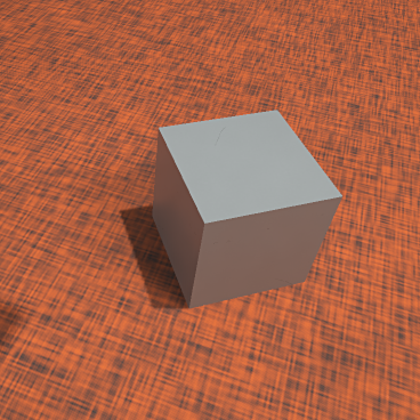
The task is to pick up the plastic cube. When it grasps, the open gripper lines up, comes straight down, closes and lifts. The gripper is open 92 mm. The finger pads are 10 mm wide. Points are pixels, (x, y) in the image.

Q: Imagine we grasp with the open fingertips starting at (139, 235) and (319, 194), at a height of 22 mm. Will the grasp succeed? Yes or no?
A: Yes
